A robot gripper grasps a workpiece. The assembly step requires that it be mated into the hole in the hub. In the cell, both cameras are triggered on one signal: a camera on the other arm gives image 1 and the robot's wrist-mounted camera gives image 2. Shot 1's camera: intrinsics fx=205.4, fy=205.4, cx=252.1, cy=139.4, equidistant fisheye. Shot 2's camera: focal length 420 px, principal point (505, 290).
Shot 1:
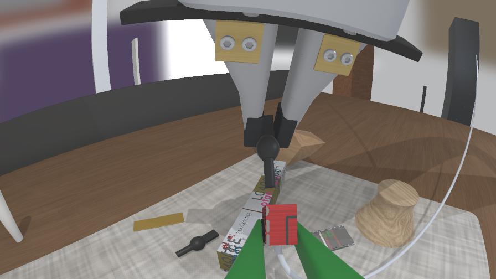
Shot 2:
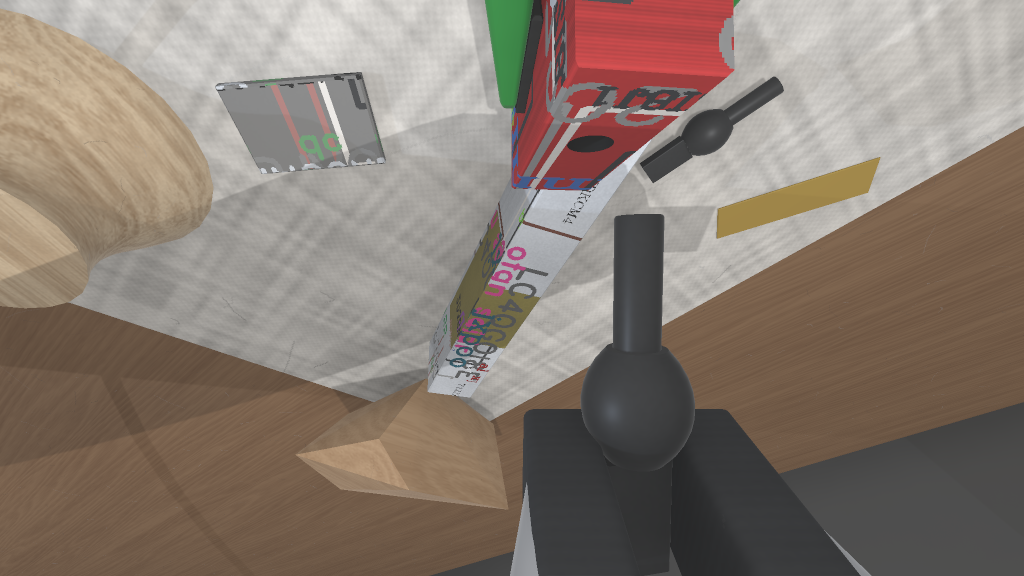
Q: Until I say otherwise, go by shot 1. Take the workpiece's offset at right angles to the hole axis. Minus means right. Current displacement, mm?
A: 3.8 mm
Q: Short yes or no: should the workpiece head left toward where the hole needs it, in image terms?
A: No
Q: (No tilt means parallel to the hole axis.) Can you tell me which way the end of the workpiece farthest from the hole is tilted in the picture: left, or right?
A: Left
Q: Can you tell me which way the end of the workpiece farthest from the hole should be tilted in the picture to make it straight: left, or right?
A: Right
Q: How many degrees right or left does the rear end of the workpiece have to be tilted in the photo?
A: 2° right.
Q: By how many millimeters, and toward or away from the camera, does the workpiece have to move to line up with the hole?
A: 4.8 mm away from the camera.
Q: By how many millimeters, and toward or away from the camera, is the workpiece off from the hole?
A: 4.8 mm toward the camera.
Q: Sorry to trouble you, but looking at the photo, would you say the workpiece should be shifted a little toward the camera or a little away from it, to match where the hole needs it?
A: away
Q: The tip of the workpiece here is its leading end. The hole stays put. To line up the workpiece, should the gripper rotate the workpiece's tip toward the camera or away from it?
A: Rotate the tip 7° away from the camera.
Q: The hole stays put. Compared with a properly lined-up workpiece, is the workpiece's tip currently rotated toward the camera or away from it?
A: The tip is rotated 7° toward the camera.
